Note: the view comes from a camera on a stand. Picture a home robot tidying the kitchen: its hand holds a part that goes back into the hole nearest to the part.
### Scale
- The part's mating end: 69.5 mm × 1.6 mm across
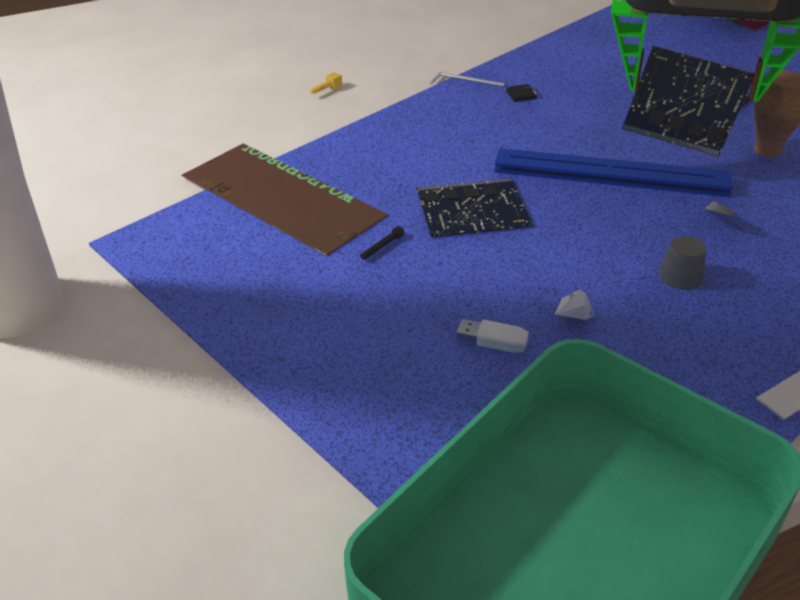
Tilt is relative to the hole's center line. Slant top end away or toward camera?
toward

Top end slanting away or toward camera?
away

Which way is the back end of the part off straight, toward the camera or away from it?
Away from the camera, by 12°.

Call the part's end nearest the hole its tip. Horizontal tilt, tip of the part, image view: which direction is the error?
Left

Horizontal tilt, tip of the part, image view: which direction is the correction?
Right

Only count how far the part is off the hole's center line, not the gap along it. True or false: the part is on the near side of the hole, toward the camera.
False

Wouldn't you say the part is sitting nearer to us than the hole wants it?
No

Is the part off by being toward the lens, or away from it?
Away from the lens, 5.4 mm.
